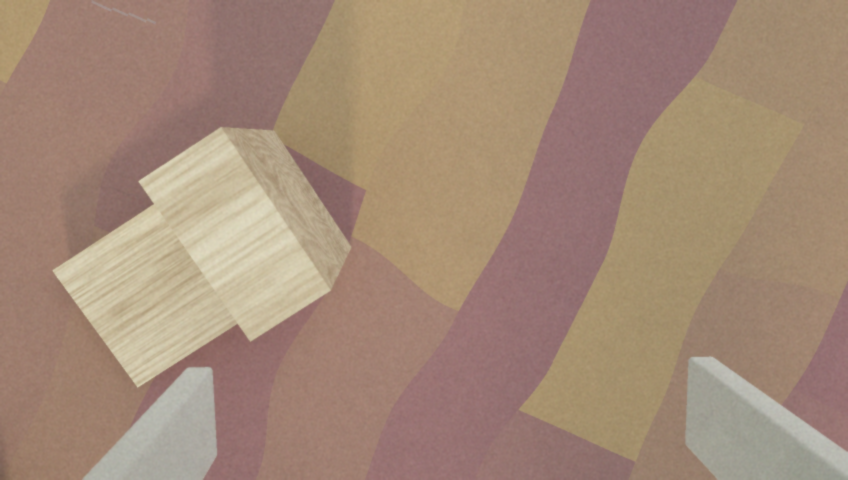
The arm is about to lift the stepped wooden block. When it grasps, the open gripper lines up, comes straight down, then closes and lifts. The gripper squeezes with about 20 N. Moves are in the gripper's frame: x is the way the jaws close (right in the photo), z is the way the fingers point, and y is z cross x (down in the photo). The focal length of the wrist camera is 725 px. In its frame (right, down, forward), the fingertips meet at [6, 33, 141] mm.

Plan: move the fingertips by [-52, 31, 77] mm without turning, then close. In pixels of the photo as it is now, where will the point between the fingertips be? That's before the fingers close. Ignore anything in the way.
[264, 417]

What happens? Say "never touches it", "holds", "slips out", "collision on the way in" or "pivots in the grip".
never touches it
